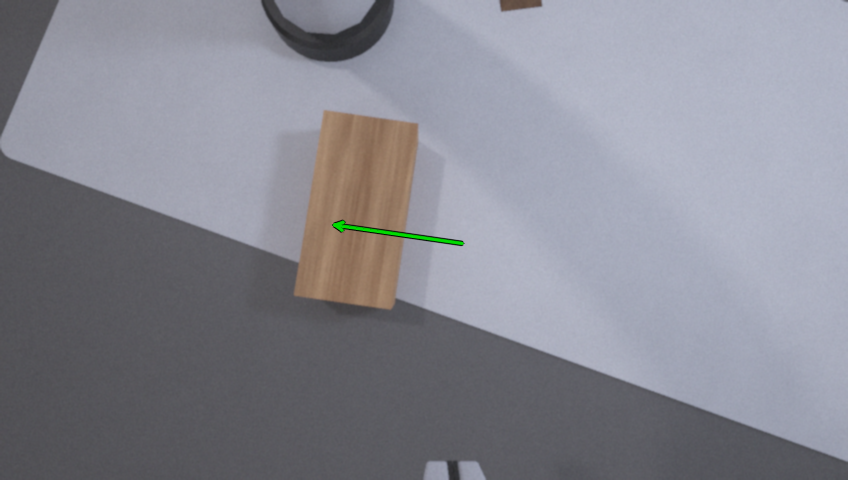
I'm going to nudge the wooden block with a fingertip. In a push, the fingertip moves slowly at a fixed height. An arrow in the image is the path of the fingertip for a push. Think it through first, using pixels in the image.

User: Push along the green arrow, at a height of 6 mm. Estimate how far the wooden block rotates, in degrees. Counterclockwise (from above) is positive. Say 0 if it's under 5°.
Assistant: Center of mass: [361, 212]
Path: [462, 243] to [334, 225]
Looking along the push, its line passes 10 mm left of the center of mass.
Pushing on the left turns it clockwise.
Answer: -40
